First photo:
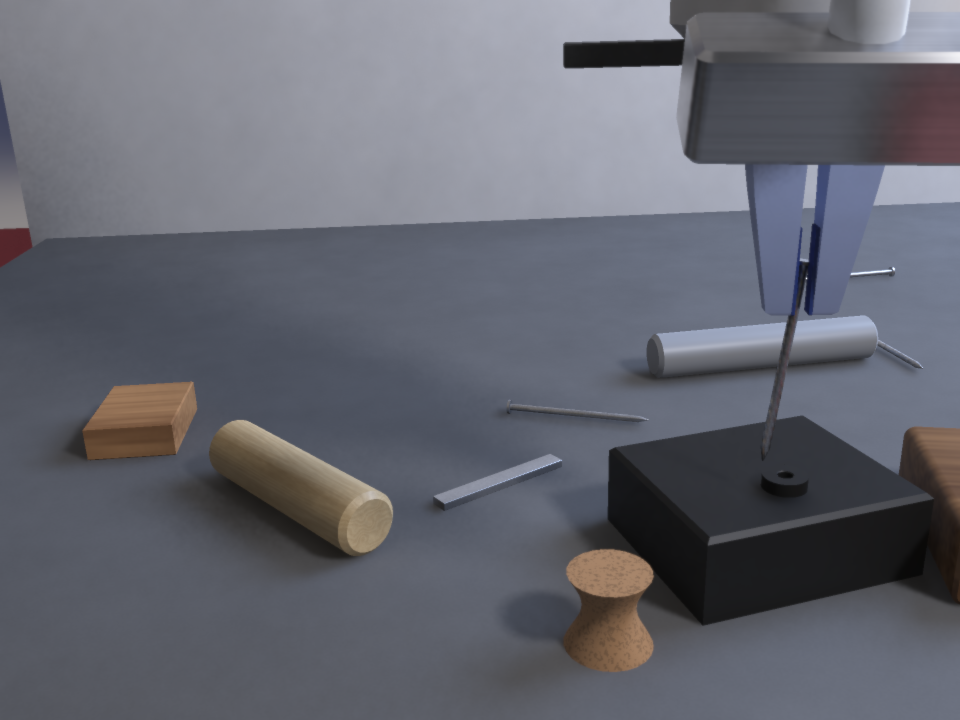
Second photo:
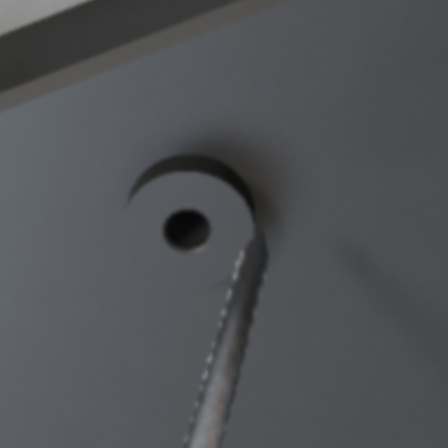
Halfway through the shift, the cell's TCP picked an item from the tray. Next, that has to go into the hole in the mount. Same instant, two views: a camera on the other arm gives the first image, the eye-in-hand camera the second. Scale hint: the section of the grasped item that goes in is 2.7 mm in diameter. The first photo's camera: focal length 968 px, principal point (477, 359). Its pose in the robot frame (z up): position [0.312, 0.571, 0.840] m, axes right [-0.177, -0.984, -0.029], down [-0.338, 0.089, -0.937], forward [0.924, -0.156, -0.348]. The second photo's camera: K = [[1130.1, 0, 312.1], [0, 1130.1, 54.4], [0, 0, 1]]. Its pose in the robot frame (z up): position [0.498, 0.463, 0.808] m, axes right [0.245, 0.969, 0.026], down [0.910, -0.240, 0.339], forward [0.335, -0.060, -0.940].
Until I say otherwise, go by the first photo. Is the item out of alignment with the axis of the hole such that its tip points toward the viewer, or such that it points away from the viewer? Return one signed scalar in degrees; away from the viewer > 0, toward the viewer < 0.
-7
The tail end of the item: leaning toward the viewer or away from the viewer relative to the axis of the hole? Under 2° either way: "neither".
Away
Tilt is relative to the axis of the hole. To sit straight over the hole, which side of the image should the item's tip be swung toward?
Right
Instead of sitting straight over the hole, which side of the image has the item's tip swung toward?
Left
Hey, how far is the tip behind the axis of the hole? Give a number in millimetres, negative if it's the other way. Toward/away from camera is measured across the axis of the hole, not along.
-4.8
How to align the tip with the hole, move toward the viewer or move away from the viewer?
Away
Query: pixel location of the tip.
(762, 460)
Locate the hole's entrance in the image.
(785, 474)
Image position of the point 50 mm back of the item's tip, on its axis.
(797, 293)
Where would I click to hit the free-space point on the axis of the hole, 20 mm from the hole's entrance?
(790, 412)
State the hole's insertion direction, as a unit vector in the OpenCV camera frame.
[0.03, 0.94, 0.35]
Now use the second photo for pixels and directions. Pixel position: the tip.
(261, 232)
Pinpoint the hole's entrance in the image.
(188, 231)
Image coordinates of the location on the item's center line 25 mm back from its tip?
(210, 419)
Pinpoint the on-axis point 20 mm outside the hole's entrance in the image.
(169, 345)
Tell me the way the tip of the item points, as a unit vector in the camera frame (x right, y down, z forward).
[0.12, -0.43, 0.90]
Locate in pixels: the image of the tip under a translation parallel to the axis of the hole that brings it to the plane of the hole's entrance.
(262, 203)
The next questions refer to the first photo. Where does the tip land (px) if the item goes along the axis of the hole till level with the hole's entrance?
(761, 479)
